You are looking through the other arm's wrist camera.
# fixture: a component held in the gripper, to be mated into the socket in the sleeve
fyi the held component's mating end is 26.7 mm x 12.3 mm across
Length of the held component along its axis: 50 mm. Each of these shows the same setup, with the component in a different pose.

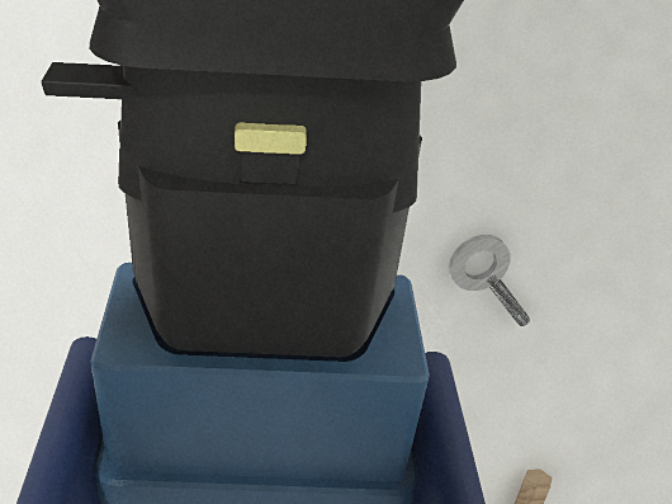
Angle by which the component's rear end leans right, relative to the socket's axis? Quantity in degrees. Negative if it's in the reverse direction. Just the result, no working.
0
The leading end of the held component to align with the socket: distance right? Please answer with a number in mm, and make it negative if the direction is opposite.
0.0
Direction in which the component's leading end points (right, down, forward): [-0.05, 0.72, 0.69]
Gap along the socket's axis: 0.2 mm

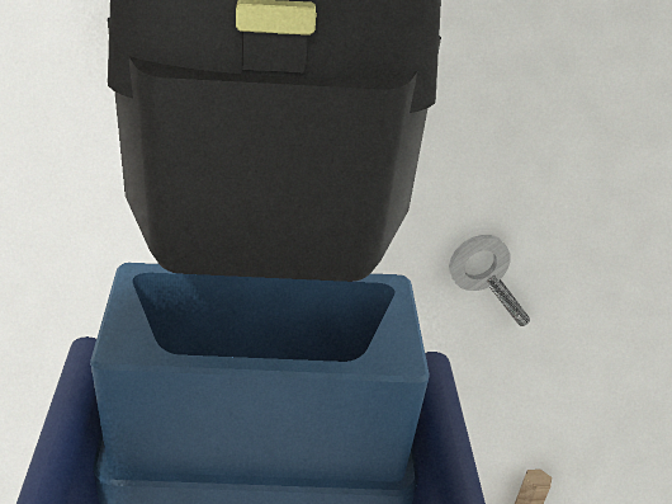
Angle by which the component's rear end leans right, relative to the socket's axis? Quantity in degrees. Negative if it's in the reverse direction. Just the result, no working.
0
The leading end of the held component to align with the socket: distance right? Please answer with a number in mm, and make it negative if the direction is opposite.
0.0
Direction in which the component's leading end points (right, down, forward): [-0.05, 0.73, 0.69]
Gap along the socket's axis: 8.7 mm
